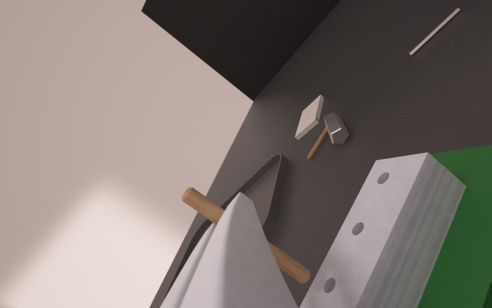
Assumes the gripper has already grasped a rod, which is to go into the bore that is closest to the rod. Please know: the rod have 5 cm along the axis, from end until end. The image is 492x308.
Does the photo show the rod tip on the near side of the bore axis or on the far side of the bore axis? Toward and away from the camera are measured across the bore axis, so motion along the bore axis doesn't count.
Far side

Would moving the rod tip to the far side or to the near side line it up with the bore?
Near side

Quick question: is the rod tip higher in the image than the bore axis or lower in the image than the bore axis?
Lower

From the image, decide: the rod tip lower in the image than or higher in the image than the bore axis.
Lower
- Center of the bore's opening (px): [329, 285]
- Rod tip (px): [306, 278]
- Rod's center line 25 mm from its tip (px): [249, 237]
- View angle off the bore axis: 55°
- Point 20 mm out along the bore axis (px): [284, 253]
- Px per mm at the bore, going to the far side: 1.9
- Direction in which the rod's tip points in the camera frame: [0.78, 0.60, 0.18]
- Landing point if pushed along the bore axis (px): [321, 288]
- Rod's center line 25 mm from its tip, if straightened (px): [248, 237]
